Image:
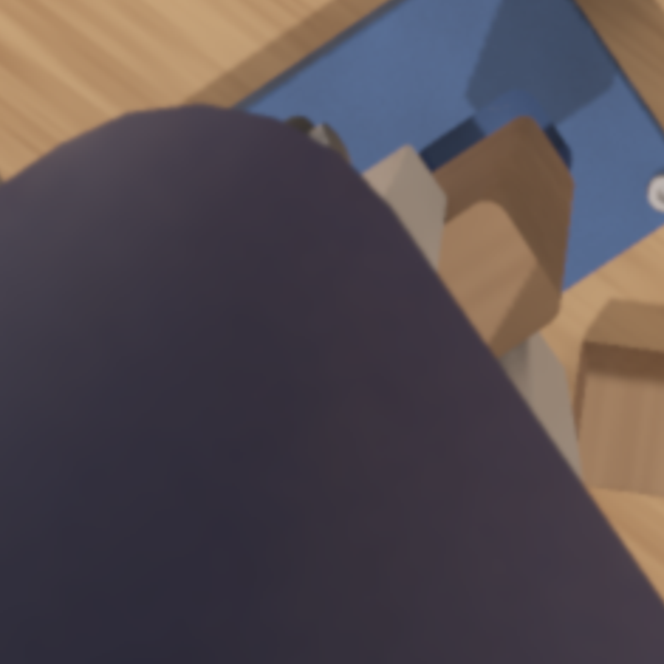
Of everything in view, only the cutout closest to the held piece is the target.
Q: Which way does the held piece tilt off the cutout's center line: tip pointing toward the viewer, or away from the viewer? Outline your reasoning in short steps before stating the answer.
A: Tip at (498, 186)
50 mm back along its center line: (467, 260)
If it were straight, that would be at (499, 305)
The difference has a component of 43.6 px toward the viewer
At about 7.61 px/mm, that's 43.6 / 7.61 = 5.7 mm
Its back end leans asin(5.7 / 50) = 7° that way, so its tip points away from the viewer
Answer: Away
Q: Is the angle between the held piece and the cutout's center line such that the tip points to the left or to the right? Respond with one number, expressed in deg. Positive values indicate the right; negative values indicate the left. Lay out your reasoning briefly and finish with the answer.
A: Tip at (498, 186)
50 mm back along its center line: (467, 260)
If it were straight, that would be at (499, 305)
The difference has a component of 31.7 px to the left
At about 7.72 px/mm, that's 31.7 / 7.72 = 4.1 mm
Its back end leans asin(4.1 / 50) = 5° that way, so its tip points to the right
Answer: 5
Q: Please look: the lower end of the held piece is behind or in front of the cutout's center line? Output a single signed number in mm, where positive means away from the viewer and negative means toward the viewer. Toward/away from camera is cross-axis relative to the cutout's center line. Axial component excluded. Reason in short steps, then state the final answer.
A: Tip at (498, 186), cutout at (493, 162)
Gap along the axis ≈ 19.4 mm
Pushed straight in, it lands at (497, 153)
Its miss has a component of 9.0 px toward the viewer
Scale that way ≈ 5.46 px/mm
Offset = 9.0 / 5.46 = 1.6 mm
Answer: -1.6
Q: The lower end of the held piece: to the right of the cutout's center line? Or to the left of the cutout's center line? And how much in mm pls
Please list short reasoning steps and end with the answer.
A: Tip at (498, 186), cutout at (493, 162)
Gap along the axis ≈ 19.4 mm
Pushed straight in, it lands at (497, 153)
Its miss has a component of 3.8 px to the right
Scale that way ≈ 5.52 px/mm
Offset = 3.8 / 5.52 = 0.7 mm
Answer: Right, 0.7 mm
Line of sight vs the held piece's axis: 12 degrees
